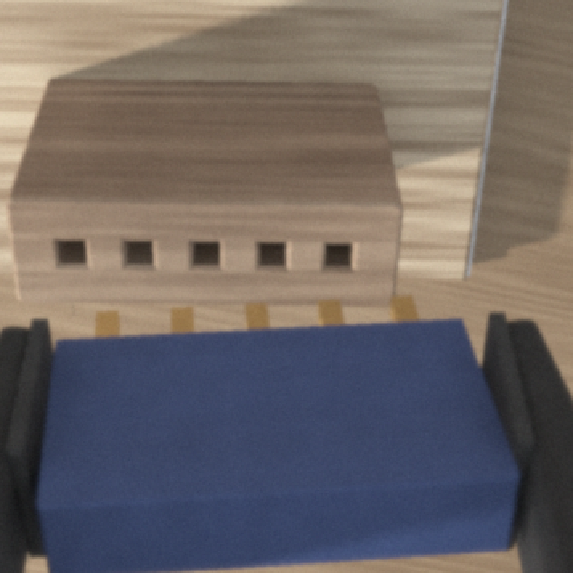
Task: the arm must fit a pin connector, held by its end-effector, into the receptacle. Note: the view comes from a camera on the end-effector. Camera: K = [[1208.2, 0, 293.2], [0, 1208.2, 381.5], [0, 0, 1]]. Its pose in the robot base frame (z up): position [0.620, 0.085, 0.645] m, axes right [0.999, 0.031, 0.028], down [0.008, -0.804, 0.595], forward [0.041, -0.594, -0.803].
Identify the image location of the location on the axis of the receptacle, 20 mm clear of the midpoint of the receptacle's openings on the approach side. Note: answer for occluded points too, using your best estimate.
[200, 351]
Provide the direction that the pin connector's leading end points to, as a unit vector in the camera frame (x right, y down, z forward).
[-0.09, -0.60, 0.80]
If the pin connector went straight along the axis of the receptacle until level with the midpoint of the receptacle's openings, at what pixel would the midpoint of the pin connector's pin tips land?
[255, 242]
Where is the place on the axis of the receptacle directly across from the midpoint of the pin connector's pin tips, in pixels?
[202, 326]
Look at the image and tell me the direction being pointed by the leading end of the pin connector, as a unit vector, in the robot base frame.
[-0.06, 0.00, -1.00]
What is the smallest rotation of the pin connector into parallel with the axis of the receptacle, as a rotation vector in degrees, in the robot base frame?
[0, -4, 0]
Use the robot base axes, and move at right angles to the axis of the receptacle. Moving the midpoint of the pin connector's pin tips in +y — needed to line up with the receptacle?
no
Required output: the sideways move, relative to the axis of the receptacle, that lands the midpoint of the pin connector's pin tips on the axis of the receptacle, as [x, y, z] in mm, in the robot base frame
[-5.9, -1.9, 0.0]
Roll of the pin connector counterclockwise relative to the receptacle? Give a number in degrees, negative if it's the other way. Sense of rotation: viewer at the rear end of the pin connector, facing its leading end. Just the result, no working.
2
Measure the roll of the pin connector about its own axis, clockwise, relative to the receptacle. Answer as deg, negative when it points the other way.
-2
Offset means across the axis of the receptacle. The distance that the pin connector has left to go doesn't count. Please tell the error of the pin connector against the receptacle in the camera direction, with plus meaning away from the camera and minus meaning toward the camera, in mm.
-2.0 mm
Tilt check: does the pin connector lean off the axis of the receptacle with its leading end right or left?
left
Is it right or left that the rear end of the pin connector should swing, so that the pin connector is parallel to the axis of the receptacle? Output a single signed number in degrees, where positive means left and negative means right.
4
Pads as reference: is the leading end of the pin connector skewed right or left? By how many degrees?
4 degrees left
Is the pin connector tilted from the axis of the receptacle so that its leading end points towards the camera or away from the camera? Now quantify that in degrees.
0 degrees
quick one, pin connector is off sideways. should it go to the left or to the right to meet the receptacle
to the left
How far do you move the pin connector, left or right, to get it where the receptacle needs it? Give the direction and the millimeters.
5.8 mm left
